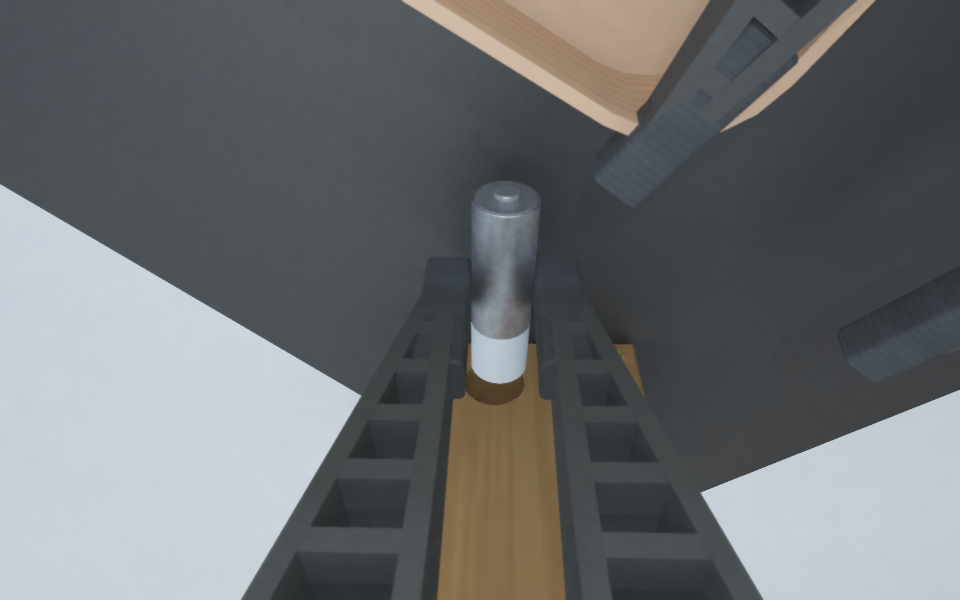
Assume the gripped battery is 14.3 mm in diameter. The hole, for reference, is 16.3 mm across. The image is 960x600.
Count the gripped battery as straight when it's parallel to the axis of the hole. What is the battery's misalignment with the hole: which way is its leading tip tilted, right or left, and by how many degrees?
Left, 2 degrees
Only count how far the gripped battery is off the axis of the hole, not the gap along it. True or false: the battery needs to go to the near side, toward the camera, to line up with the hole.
False
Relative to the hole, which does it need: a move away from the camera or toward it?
away
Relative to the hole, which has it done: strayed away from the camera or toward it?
toward
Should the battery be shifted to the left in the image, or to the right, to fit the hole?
It should be shifted to the left.
